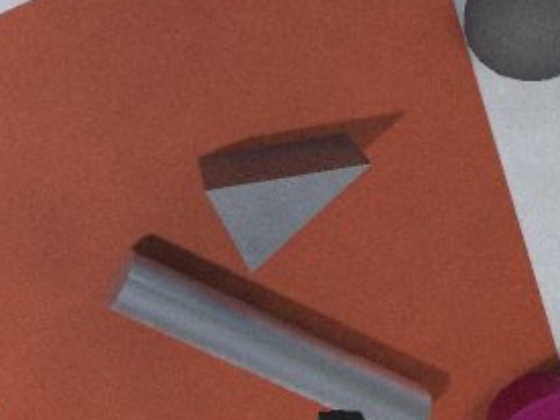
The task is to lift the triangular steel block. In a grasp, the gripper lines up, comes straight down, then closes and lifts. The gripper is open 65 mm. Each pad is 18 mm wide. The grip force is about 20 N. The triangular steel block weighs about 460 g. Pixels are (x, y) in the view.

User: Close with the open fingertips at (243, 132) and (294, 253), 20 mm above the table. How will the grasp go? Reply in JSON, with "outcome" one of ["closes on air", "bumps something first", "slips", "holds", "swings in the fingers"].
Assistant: {"outcome": "holds"}
